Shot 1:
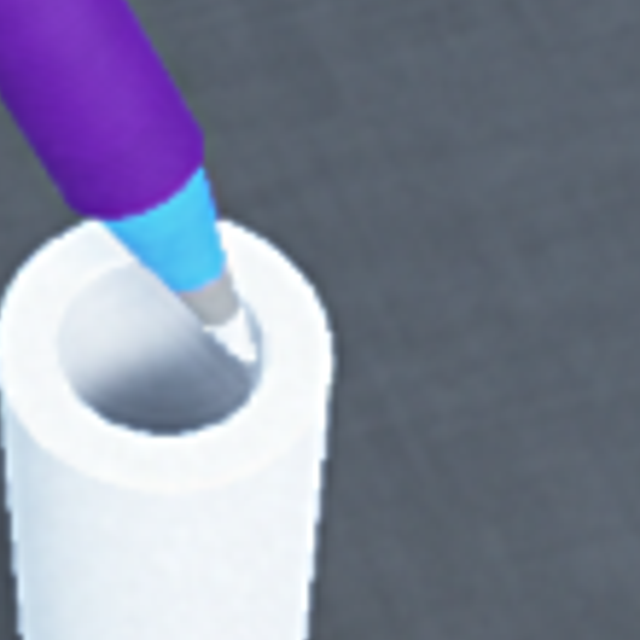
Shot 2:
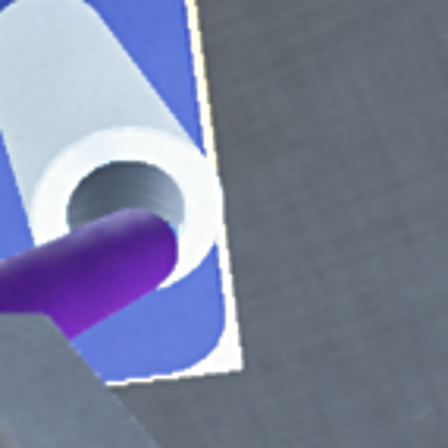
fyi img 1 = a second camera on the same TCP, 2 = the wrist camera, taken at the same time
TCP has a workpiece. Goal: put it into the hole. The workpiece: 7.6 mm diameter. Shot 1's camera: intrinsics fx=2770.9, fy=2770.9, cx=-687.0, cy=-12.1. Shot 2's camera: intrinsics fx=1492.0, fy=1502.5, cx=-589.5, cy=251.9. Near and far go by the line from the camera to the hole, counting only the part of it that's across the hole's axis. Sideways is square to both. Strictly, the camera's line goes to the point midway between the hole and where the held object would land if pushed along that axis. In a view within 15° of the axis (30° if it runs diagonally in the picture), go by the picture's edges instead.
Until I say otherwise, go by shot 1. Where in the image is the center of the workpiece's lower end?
(247, 356)

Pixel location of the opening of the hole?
(160, 342)

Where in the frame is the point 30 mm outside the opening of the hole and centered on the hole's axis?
(160, 21)

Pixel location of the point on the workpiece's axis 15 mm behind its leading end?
(135, 171)

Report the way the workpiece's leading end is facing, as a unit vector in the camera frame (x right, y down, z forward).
[0.54, 0.69, 0.48]

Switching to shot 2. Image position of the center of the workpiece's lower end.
(177, 228)

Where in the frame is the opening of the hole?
(125, 213)

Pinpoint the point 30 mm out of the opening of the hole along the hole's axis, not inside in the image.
(181, 324)

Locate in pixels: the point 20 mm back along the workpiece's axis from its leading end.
(120, 257)

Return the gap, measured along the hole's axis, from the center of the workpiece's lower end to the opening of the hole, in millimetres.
1.4 mm

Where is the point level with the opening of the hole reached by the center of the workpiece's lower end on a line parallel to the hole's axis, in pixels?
(175, 223)

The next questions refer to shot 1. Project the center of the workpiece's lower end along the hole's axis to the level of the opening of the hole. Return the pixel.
(247, 369)

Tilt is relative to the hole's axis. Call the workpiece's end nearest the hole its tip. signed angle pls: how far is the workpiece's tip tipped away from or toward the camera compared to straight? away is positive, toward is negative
-11°

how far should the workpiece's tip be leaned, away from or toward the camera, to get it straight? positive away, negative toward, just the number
+11°

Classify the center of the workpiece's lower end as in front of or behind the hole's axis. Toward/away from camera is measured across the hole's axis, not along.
In front

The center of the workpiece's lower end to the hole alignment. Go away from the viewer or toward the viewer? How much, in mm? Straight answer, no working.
Away, 1.3 mm

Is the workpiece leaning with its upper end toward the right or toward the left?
Its upper end is leaning toward the left.

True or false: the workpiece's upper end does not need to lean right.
false
